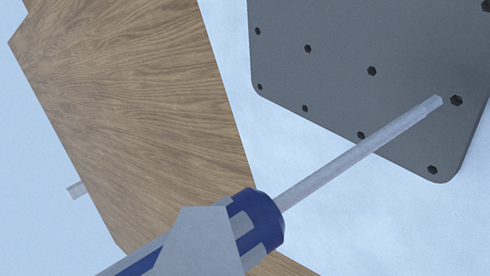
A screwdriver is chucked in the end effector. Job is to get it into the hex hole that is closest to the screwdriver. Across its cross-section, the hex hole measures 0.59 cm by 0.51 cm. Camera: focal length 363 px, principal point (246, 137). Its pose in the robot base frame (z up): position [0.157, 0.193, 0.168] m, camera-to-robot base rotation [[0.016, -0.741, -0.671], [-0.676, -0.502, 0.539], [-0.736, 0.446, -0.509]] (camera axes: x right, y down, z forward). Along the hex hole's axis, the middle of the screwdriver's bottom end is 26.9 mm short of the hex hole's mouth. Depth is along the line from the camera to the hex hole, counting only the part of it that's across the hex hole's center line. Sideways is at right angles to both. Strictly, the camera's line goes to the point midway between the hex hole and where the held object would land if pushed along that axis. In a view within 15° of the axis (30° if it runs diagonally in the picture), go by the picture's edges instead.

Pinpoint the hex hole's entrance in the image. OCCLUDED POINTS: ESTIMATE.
(456, 100)
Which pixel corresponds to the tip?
(437, 100)
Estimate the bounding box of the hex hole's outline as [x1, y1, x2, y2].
[449, 94, 462, 106]
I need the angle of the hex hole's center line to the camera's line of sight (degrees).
32°
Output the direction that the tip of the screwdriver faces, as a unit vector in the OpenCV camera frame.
[0.81, -0.45, 0.37]
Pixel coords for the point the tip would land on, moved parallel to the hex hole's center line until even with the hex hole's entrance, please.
(466, 75)
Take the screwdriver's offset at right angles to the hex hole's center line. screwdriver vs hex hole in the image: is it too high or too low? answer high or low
high
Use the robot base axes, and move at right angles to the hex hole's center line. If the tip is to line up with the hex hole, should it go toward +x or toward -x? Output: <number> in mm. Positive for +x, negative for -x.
-12.9
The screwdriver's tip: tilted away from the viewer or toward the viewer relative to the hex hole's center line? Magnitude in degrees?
toward, 8°
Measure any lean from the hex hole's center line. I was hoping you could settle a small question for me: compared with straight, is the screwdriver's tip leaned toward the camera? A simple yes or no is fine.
Yes
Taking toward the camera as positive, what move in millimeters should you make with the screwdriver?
-11.9 mm
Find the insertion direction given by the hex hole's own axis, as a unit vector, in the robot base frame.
[0.00, 0.00, -1.00]
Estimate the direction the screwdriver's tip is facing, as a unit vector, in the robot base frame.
[0.10, -0.13, -0.99]
